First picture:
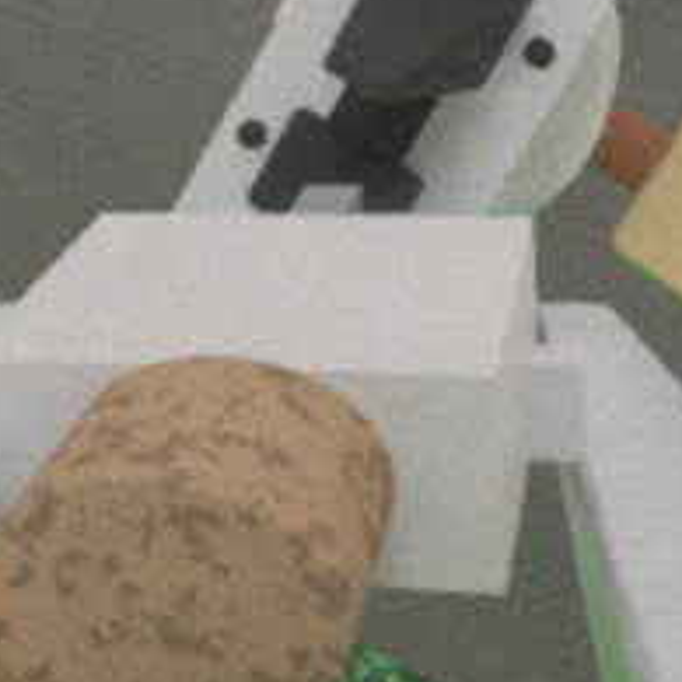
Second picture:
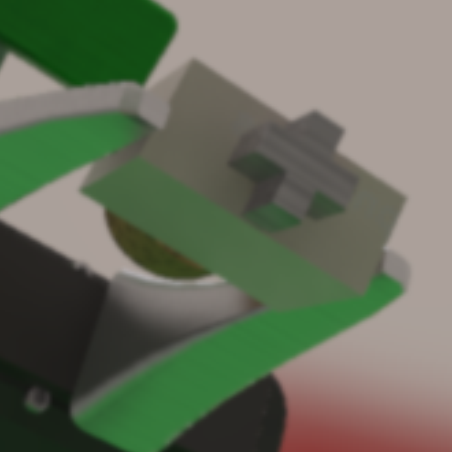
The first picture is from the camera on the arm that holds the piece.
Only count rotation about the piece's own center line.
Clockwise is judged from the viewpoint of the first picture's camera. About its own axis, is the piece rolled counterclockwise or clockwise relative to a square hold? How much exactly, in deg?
Counterclockwise, 5 degrees
